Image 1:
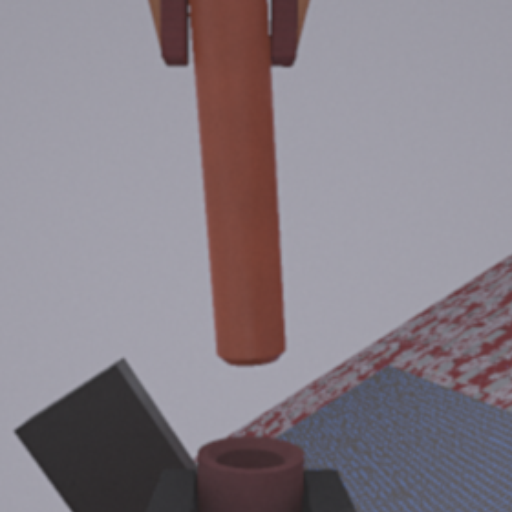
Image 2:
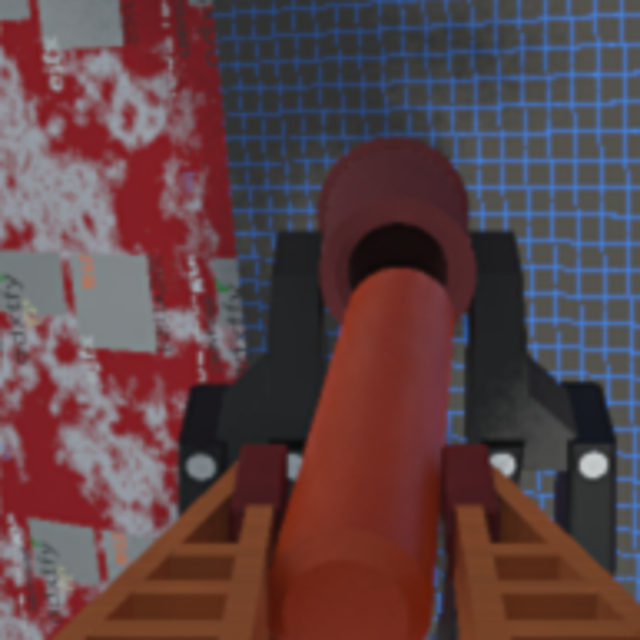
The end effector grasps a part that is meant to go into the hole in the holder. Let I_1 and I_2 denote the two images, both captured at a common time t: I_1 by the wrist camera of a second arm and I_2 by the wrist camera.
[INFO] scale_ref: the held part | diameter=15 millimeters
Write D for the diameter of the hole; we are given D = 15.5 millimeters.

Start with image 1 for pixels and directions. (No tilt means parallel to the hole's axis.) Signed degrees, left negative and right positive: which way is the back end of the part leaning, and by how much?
-4°
